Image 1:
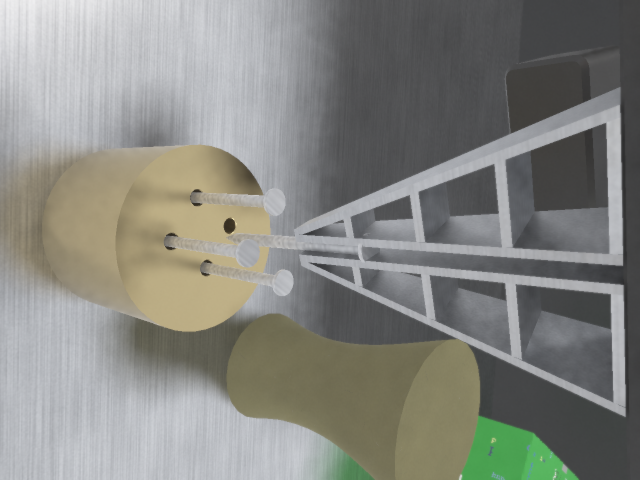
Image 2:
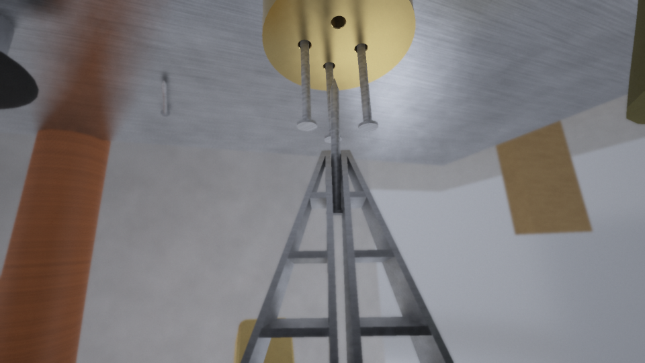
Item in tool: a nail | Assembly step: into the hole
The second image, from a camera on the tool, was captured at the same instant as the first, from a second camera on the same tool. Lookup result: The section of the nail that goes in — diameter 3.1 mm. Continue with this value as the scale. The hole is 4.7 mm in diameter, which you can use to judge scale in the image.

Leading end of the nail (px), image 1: (226, 237)
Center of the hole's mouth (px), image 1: (230, 225)
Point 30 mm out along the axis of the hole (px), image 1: (301, 233)
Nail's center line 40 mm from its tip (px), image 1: (338, 246)
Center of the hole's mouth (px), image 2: (338, 22)
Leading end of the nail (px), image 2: (334, 78)
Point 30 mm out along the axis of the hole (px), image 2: (343, 103)
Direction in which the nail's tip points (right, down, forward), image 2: [0.00, -0.97, 0.24]
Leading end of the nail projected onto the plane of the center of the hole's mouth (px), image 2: (332, 49)
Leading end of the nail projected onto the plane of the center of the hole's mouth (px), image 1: (198, 234)

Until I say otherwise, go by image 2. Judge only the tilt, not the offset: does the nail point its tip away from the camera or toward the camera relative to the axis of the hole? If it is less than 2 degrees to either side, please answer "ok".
ok

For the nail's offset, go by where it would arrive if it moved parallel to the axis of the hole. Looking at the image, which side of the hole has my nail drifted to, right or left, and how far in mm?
Left, 2.6 mm

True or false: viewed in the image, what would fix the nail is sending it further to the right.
True

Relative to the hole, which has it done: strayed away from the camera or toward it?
away

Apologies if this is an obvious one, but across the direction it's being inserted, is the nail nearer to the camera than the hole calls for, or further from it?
further

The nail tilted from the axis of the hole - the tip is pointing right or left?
Right
